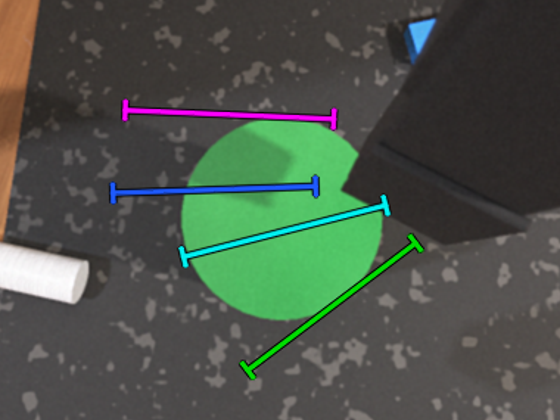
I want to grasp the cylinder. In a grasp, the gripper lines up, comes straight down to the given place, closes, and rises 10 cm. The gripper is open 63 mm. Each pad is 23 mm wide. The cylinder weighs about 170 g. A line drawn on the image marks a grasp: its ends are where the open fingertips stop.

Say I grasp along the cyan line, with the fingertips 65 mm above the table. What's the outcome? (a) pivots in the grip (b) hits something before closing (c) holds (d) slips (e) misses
c
